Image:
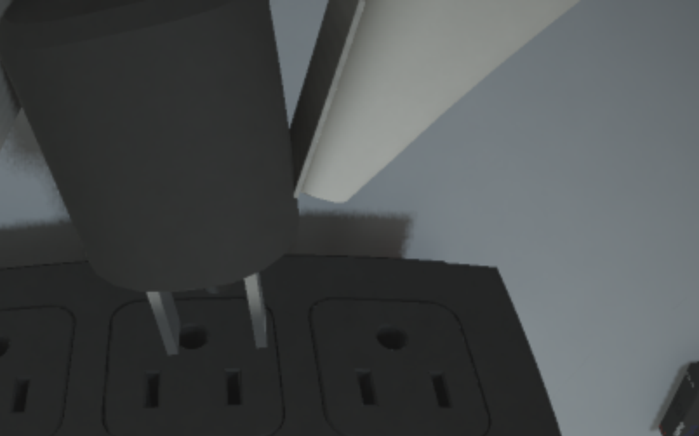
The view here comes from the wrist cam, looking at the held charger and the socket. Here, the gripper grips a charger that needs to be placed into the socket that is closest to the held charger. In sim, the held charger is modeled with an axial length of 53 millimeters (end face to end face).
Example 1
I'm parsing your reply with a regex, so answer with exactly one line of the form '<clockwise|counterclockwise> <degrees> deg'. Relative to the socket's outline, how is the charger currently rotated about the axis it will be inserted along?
clockwise 3 deg
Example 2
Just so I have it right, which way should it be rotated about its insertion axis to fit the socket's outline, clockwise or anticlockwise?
Anticlockwise
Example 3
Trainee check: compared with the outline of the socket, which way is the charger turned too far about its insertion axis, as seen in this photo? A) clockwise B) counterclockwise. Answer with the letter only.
A
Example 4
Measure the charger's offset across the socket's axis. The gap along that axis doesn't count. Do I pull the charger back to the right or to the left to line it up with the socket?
left
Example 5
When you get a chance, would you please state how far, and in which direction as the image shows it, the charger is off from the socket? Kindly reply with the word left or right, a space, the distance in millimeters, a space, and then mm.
right 4.2 mm
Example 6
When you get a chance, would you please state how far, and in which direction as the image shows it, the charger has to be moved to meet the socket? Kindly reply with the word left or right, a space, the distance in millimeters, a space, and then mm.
left 4.2 mm
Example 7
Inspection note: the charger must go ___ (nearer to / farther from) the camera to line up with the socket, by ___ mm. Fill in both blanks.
Nearer to, 1.4 mm
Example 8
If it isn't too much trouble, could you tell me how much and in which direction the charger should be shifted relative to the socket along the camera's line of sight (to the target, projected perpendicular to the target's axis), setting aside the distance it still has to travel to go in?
1.4 mm toward the camera
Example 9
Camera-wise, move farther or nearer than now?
Nearer
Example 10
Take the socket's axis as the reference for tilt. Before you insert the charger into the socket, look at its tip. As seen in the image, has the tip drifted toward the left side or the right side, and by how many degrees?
The right side, 9 degrees
